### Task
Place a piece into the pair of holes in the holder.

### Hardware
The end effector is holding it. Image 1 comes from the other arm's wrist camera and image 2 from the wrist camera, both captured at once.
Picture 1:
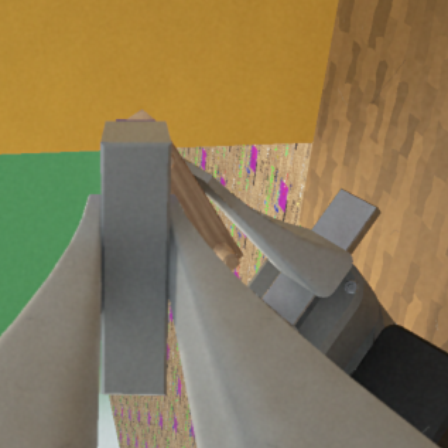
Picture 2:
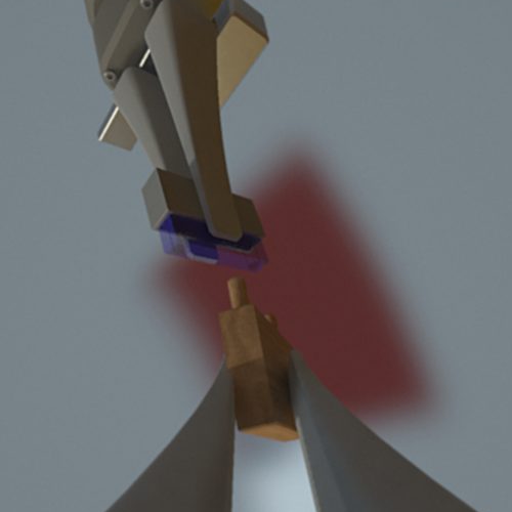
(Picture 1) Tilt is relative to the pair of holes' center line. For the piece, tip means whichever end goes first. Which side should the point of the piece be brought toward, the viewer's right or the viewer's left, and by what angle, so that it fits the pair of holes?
The viewer's left, 10°
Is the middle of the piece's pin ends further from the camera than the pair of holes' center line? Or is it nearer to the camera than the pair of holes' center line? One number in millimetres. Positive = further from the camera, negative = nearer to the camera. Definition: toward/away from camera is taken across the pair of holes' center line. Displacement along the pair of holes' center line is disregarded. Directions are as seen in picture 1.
+11.3
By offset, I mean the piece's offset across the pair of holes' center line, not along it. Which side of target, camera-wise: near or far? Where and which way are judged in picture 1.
Far.
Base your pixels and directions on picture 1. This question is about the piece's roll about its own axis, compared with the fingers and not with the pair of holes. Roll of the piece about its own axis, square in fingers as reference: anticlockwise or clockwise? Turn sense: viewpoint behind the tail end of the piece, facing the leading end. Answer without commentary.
Anticlockwise
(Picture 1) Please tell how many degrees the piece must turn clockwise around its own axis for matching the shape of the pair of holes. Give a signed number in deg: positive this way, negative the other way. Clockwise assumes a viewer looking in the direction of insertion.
-33
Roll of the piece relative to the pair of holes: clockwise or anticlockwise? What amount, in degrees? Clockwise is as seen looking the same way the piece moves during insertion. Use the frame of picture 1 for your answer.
Clockwise, 33°
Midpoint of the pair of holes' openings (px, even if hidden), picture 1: [134, 215]
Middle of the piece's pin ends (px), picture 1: [200, 213]
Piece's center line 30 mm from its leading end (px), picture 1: [172, 181]
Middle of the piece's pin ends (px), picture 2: [254, 299]
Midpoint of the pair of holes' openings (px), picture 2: [220, 257]
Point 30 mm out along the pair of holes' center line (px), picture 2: [245, 335]
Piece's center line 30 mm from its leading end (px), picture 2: [275, 407]
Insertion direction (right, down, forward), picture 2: [-0.28, -0.85, 0.44]
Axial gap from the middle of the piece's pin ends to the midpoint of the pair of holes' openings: 28.4 mm
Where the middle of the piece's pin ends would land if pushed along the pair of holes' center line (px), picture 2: [227, 220]
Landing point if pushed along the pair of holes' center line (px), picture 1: [214, 258]
